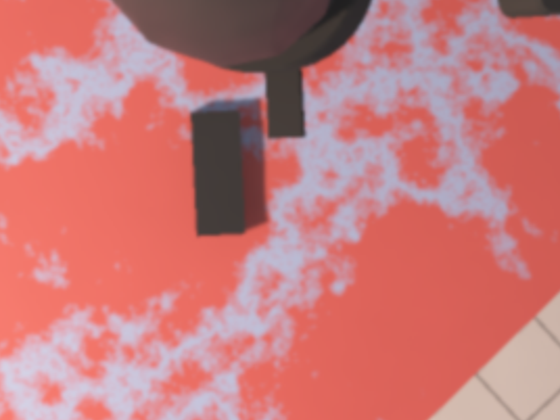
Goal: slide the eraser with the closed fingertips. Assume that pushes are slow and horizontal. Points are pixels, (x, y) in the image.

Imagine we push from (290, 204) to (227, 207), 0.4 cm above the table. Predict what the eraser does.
It slides, and turns clockwise by about 25° (seen from above).
